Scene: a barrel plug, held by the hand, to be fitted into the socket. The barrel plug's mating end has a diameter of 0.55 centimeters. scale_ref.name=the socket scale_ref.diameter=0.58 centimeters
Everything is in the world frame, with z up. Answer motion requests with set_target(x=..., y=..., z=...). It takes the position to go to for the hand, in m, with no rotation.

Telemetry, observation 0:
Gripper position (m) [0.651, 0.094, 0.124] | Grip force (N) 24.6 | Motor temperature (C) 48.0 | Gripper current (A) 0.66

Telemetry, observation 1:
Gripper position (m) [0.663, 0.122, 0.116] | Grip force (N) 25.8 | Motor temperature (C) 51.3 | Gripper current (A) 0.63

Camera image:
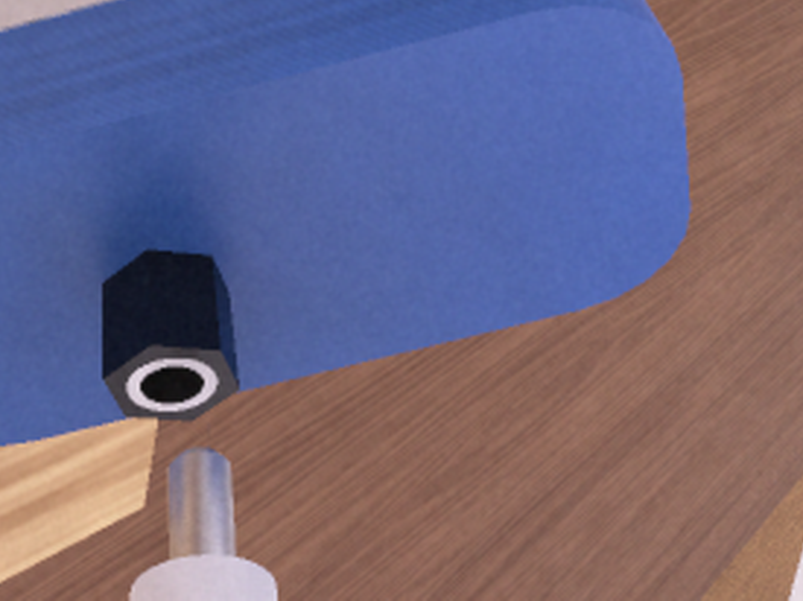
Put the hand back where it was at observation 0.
set_target(x=0.651, y=0.094, z=0.124)
